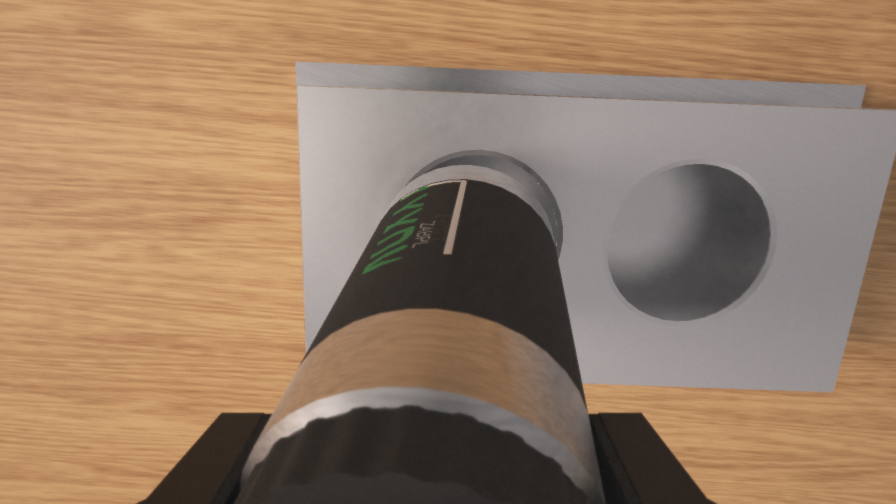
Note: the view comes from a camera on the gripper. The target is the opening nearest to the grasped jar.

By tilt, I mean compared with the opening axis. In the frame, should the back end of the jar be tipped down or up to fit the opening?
up
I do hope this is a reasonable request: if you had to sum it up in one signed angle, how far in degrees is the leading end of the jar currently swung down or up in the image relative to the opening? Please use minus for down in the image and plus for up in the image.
+10°
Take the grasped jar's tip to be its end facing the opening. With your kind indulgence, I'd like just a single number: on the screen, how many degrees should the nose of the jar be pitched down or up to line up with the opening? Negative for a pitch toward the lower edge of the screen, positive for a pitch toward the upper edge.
-10°
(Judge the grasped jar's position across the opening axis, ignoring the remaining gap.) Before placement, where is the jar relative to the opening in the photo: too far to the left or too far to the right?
It's too far to the left.
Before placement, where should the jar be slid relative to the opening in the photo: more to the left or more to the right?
It should be slid more to the right.
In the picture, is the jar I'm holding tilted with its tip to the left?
No
